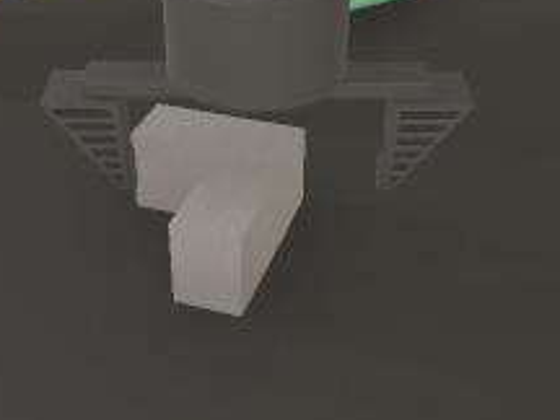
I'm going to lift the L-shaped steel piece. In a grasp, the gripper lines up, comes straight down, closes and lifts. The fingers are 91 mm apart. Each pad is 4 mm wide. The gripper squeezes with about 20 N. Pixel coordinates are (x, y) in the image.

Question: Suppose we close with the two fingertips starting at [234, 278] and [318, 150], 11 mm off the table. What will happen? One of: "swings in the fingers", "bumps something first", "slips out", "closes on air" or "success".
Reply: bumps something first
